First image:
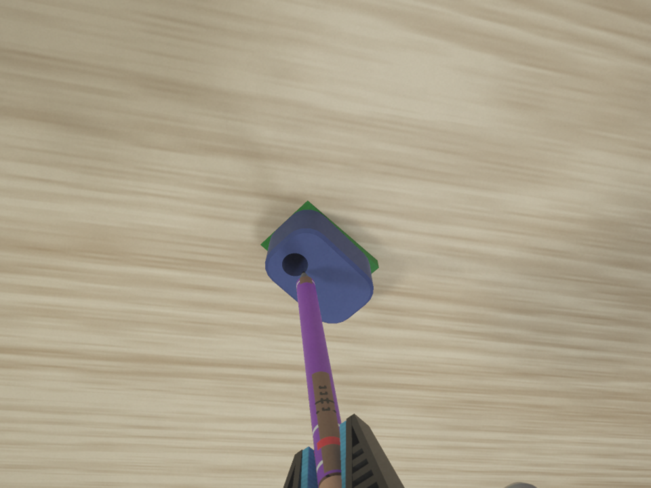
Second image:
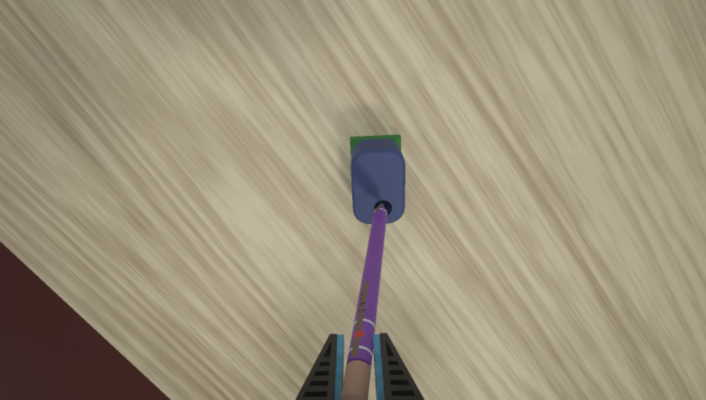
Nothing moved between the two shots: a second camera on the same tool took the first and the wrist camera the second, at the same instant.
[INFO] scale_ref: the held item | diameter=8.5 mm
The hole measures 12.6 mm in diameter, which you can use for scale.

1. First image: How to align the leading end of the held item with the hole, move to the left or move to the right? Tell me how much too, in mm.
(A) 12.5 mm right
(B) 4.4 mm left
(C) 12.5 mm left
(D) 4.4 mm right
B
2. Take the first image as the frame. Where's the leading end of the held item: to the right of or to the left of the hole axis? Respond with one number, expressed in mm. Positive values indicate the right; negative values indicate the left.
4.4
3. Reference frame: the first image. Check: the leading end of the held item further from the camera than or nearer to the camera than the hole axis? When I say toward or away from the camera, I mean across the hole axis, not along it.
further
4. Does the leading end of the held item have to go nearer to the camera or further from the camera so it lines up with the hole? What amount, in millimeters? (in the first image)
nearer, 2.7 mm
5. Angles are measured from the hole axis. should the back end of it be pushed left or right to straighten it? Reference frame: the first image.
left
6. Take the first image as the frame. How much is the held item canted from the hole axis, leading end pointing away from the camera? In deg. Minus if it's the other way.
6
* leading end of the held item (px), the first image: [303, 272]
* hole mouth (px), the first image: [295, 264]
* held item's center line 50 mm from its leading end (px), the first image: [311, 322]
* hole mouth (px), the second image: [382, 208]
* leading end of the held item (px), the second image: [381, 202]
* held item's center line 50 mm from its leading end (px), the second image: [376, 242]
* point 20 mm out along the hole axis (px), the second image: [385, 222]
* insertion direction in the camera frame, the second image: [0.00, -0.43, 0.91]
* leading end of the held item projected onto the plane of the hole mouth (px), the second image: [381, 201]
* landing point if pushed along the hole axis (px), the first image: [303, 270]
